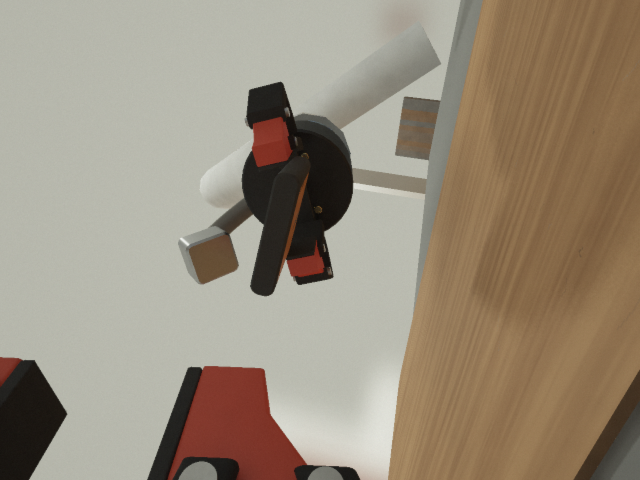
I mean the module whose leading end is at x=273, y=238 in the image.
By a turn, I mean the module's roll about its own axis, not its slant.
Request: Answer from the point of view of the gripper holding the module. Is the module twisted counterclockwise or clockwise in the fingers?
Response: Counterclockwise
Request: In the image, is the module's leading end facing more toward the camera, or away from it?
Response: Toward
